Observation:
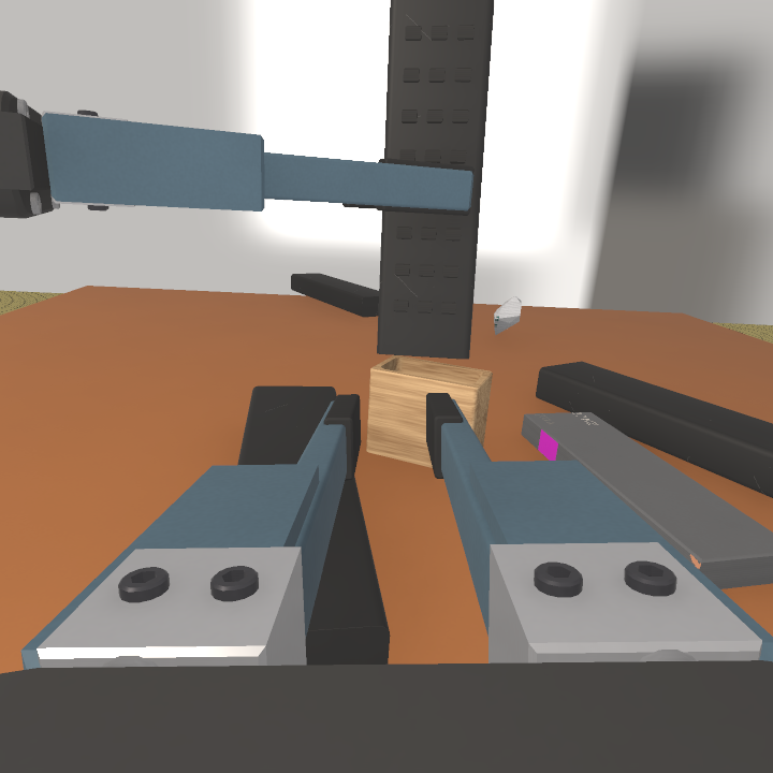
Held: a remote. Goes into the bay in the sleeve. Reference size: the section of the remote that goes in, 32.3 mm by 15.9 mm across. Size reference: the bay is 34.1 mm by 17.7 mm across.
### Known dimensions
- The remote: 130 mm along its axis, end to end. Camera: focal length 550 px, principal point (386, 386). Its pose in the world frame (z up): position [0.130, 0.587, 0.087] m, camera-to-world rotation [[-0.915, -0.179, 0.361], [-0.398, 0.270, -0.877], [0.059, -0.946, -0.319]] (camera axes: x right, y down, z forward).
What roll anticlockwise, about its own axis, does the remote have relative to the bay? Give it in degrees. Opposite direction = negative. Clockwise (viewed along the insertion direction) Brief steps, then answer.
Across its leading end, its midline runs from (379, 351) to (469, 356)
Matched to the bay, that would run from (382, 349) to (467, 358)
So it's rolled about 15° anticlockwise
So: +15
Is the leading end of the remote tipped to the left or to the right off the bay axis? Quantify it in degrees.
Right, 2 degrees
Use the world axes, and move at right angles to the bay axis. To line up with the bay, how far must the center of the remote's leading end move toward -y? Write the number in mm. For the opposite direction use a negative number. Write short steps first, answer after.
Move to the right ≈ 3.5 mm, along [-0.95, -0.31, 0.00]
Move away from the viewer ≈ -4.2 mm, along [0.31, -0.95, 0.00]
y: 3.5 × -0.31 + -4.2 × -0.95 = 2.9 mm
So: -2.9
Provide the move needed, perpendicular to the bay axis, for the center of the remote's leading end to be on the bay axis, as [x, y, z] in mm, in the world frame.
[-4.6, 2.9, 0.0]
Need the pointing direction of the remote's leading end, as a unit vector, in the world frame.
[-0.07, 0.11, -0.99]
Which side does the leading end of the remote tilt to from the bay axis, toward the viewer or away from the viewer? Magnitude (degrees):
Toward, 7 degrees
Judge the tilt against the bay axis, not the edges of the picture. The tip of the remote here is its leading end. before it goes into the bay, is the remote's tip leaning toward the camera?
yes
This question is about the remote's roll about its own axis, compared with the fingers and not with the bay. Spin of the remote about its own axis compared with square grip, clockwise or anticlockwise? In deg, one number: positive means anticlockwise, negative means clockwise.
-31
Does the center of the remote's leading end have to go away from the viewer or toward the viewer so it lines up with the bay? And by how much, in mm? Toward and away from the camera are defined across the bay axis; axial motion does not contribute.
Toward, 4.2 mm
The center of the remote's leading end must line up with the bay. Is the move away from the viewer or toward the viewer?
Toward
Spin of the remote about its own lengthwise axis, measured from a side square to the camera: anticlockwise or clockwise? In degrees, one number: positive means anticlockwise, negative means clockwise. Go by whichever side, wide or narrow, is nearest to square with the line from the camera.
-4
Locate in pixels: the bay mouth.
(432, 370)
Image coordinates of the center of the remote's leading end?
(423, 353)
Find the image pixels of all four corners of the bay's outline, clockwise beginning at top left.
(378, 367), (397, 356), (485, 372), (472, 385)
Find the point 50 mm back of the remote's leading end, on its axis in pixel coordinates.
(431, 208)
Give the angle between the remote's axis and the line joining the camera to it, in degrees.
83 degrees
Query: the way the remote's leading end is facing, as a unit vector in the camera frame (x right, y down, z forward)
[-0.04, 0.98, 0.19]
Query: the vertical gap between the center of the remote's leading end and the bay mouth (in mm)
4.5 mm
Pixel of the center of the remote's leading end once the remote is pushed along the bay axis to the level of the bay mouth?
(422, 365)
